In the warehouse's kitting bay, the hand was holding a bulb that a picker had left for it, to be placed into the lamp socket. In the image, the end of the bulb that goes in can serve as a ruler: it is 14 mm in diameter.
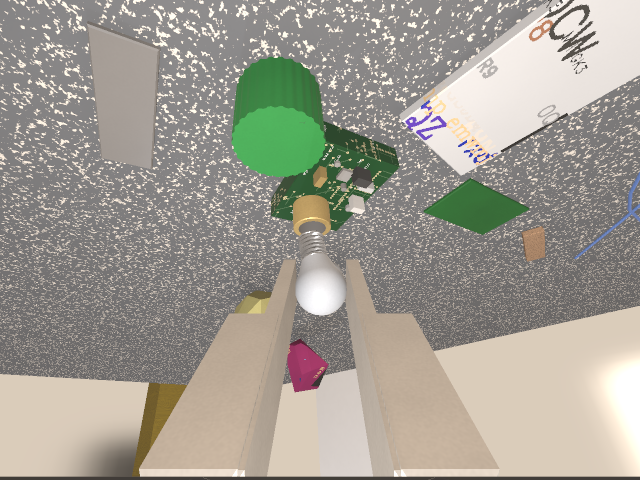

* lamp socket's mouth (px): (312,228)
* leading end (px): (310,237)
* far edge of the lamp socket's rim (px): (312,235)
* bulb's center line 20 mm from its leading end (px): (317,270)
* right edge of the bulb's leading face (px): (322,234)
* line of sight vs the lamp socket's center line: 57 degrees
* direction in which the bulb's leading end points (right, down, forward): [-0.19, -0.85, 0.50]
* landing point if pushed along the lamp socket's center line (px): (309,229)
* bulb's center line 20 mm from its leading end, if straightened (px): (312,271)
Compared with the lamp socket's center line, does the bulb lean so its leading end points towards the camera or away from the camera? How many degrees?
1 degree towards
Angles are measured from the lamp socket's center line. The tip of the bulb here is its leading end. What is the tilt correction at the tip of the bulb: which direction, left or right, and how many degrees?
Right, 7°
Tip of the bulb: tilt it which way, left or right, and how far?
7° to the right
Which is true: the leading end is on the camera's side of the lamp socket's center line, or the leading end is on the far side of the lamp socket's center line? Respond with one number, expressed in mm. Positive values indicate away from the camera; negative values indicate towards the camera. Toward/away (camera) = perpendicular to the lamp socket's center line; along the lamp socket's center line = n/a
0.5
